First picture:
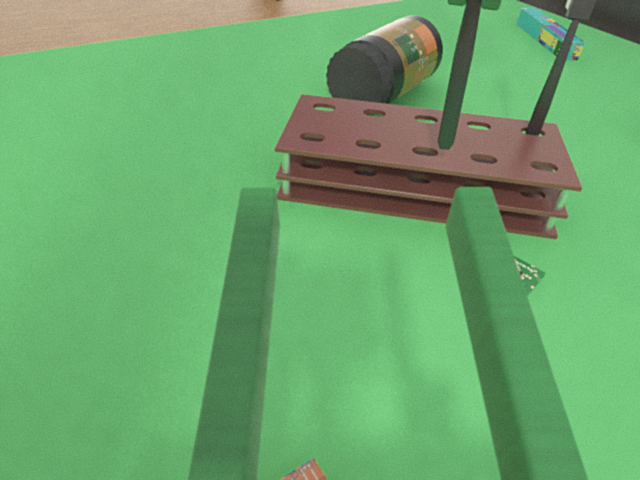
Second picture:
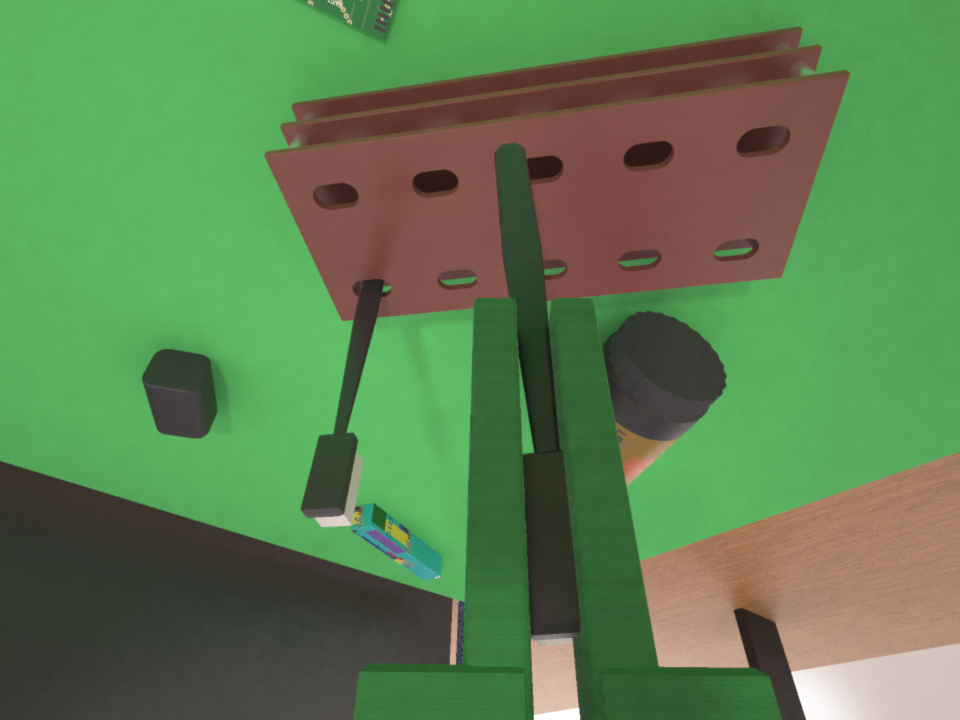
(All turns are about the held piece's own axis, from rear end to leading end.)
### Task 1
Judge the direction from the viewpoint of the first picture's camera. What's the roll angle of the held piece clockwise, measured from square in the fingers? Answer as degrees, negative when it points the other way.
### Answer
-8
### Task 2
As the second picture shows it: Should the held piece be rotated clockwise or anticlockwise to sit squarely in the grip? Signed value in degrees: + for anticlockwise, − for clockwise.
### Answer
-8
